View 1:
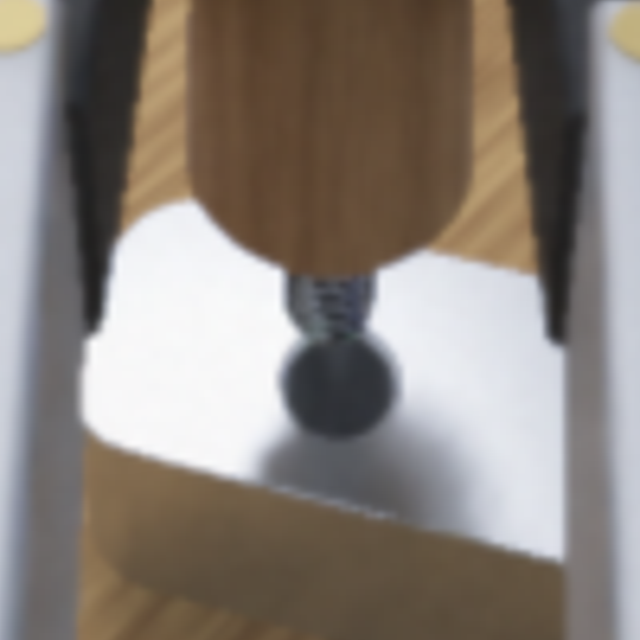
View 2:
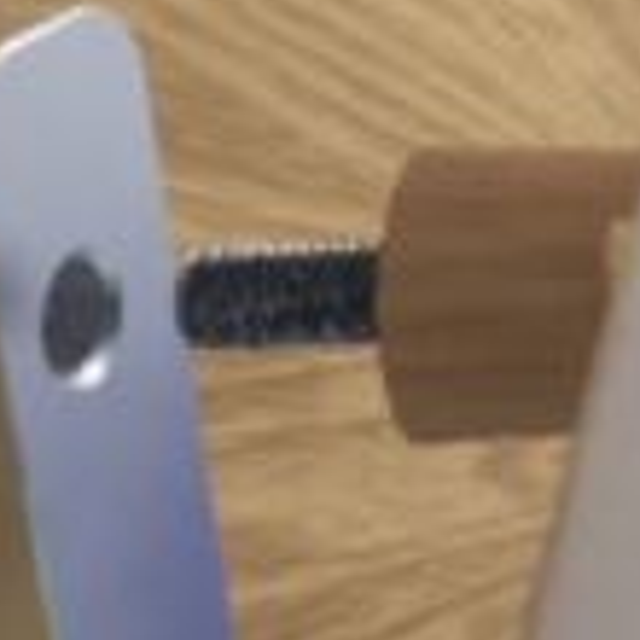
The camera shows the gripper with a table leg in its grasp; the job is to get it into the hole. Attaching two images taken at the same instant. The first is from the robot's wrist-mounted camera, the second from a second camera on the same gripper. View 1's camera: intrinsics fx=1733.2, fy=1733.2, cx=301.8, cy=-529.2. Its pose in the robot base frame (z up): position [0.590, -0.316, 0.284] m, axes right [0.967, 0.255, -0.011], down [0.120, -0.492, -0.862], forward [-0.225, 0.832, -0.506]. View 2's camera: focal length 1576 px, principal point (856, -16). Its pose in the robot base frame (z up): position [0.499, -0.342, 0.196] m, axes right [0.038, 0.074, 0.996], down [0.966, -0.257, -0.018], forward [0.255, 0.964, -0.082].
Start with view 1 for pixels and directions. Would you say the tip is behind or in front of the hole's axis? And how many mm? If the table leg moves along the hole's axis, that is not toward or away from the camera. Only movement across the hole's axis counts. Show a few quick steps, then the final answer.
View 1: tip at (329, 303), hole at (339, 379)
View 2: tip at (195, 297), hole at (84, 316)
Let g be the gap along the axis, d the offset away from view 1's camera, and s the offset to the right in view 1
s ≈ -1.1 mm
In view 1 it looks 6.9 mm out along the axis: 0.53 g + 0.85 d = 6.9
In view 2 it looks 9.4 mm out along the axis: 0.86 g + 0.38 d + 0.33 s = 9.4
Solving: g = 10.7 mm, d = 1.4 mm
Answer: Behind, 1.4 mm

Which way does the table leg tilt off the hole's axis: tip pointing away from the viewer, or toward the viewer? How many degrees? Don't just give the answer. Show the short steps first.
Tip at (329, 303)
30 mm back along its center line: (330, 96)
If it were straight, that would be at (328, 106)
The difference has a component of 10.1 px away from the viewer
At about 8.68 px/mm, that's 10.1 / 8.68 = 1.2 mm
Its rear end leans asin(1.2 / 30) = 2° that way, so its tip points toward the viewer
Answer: Toward, 2°

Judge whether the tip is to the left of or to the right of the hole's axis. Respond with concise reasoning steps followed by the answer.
Tip at (329, 303), hole at (339, 379)
Gap along the axis ≈ 10.7 mm
Pushed straight in, it lands at (329, 366)
Its miss has a component of 10.2 px to the left
Scale that way ≈ 9.47 px/mm
Offset = 10.2 / 9.47 = 1.1 mm
Answer: Left
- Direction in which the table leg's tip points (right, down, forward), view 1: [0.00, 0.88, 0.47]
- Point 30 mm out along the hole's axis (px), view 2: (389, 316)
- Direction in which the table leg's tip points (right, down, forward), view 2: [-1.00, 0.03, 0.04]
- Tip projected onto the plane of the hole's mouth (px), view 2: (88, 297)
